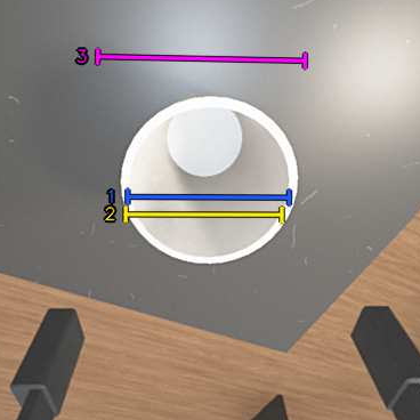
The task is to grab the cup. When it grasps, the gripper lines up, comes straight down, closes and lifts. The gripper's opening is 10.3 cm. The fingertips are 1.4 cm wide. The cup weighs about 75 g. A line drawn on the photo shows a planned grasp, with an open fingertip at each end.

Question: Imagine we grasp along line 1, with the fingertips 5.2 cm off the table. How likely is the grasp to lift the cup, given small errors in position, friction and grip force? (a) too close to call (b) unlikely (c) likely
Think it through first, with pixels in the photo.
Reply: Open fingertips: (127, 196) and (289, 197)
Way in: clear.
The fingers overlap it by 4.0 cm from their tips.
Width at the pads: 7.7 cm
Once gripped, the pads press on it about 20° from head-on.
Weight: about 75 g
Center of mass: (206, 159), 2.2 cm horizontally from the middle of where it's gripped
The pads can hold that.
Answer: c
